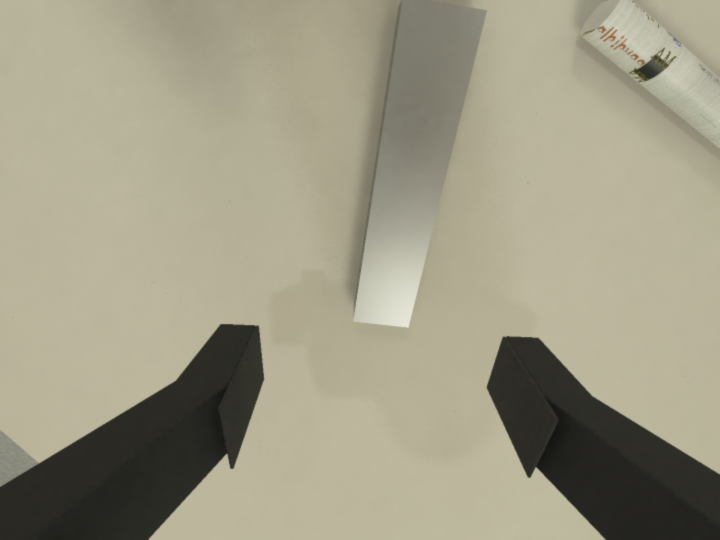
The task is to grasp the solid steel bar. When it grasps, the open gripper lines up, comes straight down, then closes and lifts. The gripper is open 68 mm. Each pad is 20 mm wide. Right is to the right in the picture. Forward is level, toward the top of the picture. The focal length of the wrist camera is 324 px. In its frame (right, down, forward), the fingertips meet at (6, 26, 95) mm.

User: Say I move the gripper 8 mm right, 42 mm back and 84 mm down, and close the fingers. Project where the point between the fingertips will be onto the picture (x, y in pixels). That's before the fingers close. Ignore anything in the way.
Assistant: (381, 313)

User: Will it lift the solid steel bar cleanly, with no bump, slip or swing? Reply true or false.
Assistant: false

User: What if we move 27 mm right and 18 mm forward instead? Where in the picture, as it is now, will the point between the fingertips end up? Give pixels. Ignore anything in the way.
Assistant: (480, 307)

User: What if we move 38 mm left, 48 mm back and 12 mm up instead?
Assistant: (260, 497)
